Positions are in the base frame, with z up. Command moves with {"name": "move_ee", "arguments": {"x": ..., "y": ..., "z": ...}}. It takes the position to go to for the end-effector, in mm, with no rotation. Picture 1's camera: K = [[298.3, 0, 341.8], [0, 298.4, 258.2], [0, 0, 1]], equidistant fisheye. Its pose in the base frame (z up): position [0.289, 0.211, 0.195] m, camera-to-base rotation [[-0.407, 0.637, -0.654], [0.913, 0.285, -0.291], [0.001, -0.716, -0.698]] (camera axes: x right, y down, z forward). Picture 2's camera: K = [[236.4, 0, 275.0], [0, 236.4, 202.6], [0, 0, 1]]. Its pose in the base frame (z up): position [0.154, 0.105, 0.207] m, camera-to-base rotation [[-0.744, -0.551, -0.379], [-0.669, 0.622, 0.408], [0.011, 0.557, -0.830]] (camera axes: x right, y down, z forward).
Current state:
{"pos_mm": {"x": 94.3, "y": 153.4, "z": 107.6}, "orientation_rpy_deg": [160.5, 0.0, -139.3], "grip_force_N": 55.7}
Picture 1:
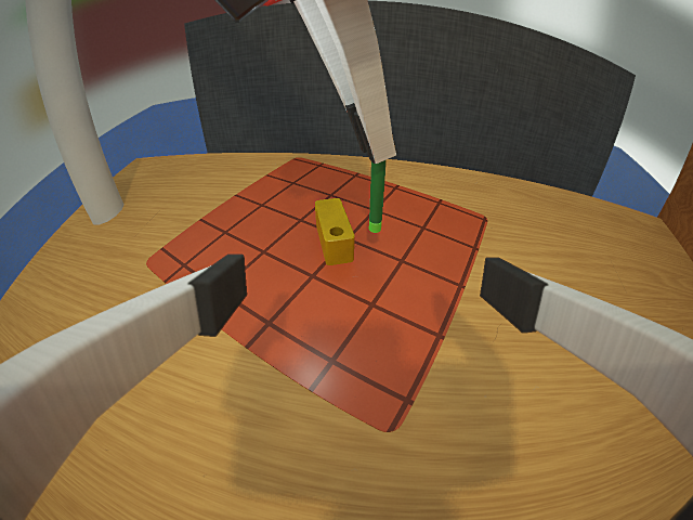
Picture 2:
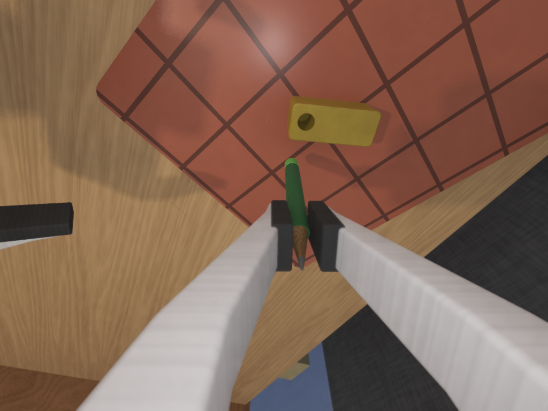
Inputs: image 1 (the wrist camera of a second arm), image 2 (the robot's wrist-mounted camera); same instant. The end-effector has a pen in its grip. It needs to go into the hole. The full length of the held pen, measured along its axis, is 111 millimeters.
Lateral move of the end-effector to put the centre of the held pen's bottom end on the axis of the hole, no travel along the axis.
{"name": "move_ee", "arguments": {"x": 108.8, "y": 122.8, "z": 107.6}}
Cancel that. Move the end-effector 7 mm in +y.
{"name": "move_ee", "arguments": {"x": 94.3, "y": 160.4, "z": 107.6}}
